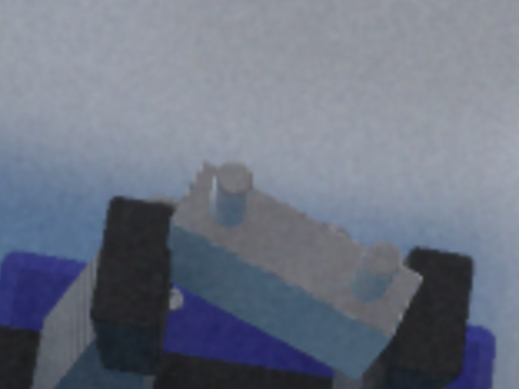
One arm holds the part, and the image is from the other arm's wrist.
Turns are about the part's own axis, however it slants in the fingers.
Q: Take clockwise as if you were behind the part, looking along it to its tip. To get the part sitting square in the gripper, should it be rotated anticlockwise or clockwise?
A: Clockwise
